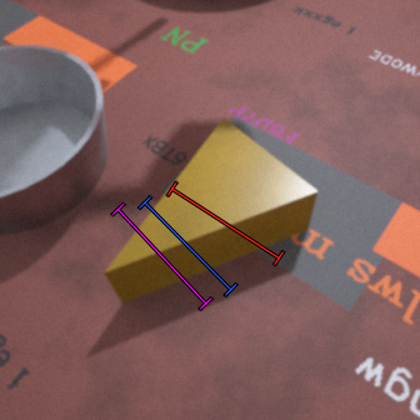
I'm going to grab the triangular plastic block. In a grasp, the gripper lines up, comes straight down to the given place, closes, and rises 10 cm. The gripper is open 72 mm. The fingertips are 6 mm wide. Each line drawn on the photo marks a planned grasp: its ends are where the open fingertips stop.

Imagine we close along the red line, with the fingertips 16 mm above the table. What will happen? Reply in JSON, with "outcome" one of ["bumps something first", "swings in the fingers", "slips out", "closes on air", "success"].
{"outcome": "success"}
